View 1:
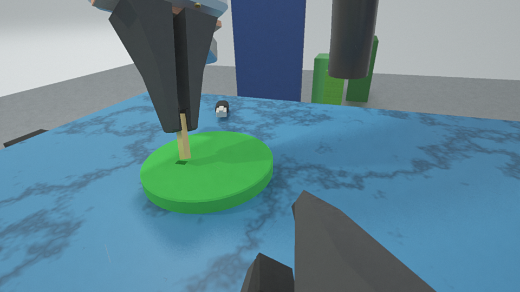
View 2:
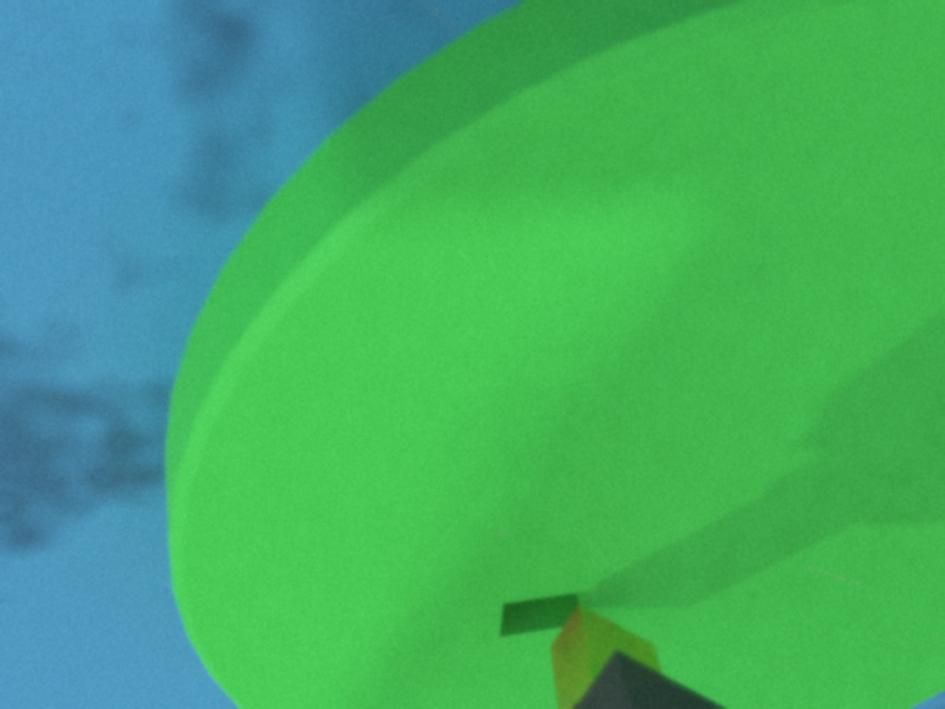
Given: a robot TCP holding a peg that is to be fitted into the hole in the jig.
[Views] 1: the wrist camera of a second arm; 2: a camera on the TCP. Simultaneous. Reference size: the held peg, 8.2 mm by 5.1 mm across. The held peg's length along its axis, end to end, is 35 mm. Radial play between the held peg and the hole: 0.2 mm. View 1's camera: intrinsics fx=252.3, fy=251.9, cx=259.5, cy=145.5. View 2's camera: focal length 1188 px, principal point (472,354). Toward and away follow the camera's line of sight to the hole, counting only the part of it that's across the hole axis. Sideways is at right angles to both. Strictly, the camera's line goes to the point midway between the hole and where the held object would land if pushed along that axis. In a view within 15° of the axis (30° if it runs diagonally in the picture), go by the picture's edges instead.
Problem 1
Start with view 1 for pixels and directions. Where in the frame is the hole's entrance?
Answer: (181,162)
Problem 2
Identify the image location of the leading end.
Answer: (185,158)
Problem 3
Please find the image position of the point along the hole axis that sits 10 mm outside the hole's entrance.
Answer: (179,151)
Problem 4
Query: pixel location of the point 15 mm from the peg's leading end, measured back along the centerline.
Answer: (182,139)
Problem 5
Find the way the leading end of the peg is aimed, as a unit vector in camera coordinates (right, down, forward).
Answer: [0.13, 0.99, 0.00]
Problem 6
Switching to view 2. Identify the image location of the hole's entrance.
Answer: (545,613)
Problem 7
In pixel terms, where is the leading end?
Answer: (602,645)
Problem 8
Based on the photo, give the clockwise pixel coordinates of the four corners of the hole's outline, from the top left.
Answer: (503,603), (591,590), (585,623), (499,637)
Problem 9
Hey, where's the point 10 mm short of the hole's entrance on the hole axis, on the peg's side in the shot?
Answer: (574,707)
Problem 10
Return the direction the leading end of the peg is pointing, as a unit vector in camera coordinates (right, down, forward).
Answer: [0.00, -0.29, 0.96]
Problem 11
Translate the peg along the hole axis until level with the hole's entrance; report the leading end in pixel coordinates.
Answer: (589,609)
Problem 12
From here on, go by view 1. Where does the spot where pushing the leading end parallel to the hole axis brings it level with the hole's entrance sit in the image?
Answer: (186,163)
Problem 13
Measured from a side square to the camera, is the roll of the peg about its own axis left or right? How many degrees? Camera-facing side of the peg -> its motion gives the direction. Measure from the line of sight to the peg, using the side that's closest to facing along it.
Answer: Hard to tell from this view: somewhere between 0° and 42° right. A closer look or another angle would help.
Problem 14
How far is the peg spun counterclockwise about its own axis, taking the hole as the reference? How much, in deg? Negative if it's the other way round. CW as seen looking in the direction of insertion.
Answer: -30
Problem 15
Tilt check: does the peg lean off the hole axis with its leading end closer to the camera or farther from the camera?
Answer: closer
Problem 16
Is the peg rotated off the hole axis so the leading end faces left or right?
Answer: left
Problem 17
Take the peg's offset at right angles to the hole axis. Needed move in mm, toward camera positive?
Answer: -2.7 mm
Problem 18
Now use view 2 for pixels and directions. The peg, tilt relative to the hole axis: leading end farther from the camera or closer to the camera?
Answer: farther
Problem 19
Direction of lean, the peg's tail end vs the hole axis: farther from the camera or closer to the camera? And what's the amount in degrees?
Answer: 29° closer
